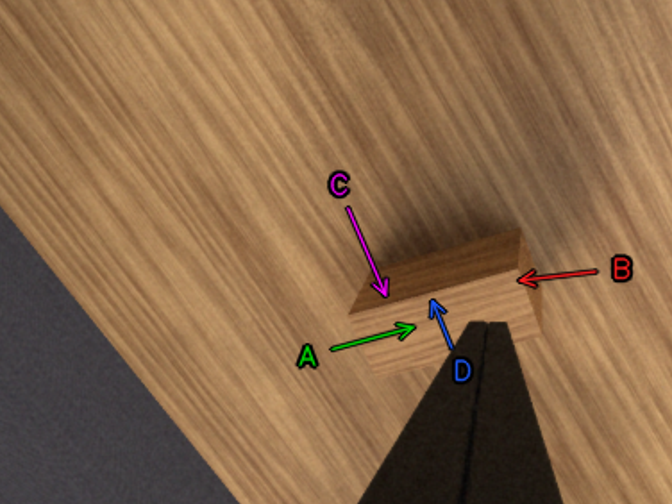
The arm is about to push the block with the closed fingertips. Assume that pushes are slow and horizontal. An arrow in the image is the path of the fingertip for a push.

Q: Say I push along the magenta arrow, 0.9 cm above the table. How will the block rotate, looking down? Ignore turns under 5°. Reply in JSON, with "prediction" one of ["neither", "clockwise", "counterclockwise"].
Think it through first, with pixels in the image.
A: The push goes from [347, 208] to [385, 294].
In the image, it goes mostly down.
The center of mass is at [451, 300]. Projected to the push's height, it's at [454, 288].
The push's line passes left of the center of mass.
Pushing down, left of the center of mass, turns it counterclockwise.
Answer: {"prediction": "counterclockwise"}
